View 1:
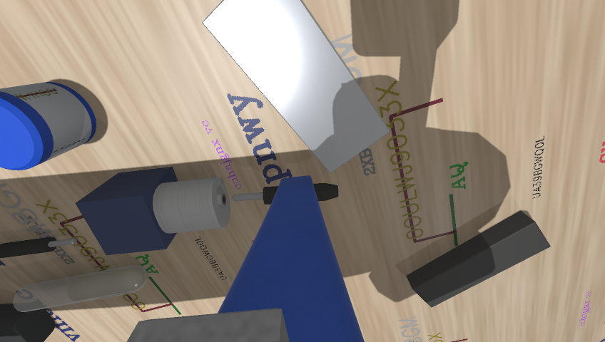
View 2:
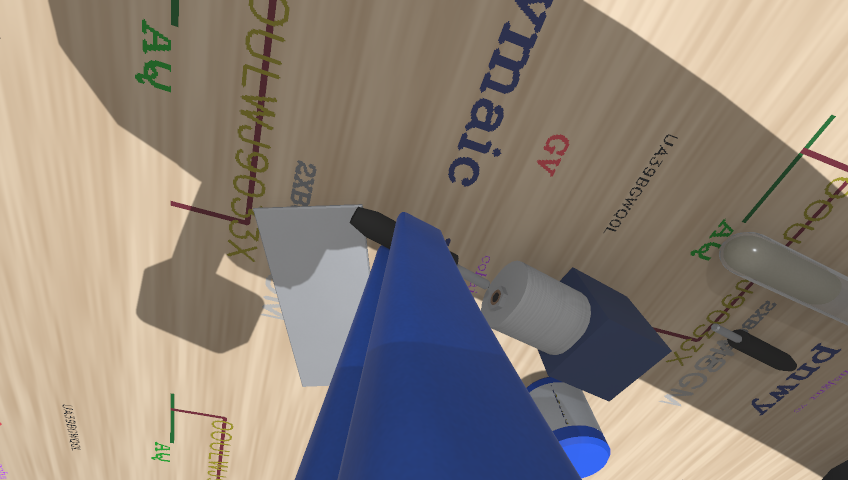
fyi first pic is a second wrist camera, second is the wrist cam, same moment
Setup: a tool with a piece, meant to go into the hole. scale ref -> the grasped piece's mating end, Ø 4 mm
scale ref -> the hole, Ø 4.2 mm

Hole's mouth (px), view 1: x=223, y=199
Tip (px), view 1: x=233, y=197
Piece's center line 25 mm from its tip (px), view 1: x=276, y=194
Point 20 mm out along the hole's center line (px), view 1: x=259, y=195
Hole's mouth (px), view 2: x=495, y=297
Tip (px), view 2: x=487, y=285
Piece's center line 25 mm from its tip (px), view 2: x=435, y=258
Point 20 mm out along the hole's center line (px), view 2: x=453, y=277
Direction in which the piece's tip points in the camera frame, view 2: [0.84, 0.45, 0.30]
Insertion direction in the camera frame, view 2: [0.86, 0.43, 0.28]
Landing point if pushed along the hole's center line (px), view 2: x=496, y=289
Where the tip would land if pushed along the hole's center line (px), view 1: x=226, y=198

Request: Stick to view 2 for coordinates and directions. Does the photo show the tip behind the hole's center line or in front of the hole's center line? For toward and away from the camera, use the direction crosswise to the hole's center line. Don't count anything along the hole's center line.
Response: Behind

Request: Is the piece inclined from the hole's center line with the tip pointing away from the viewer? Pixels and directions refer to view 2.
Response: Yes

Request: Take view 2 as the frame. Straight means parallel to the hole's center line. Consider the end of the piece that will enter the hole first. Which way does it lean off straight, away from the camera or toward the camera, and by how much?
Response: Away from the camera, 2°
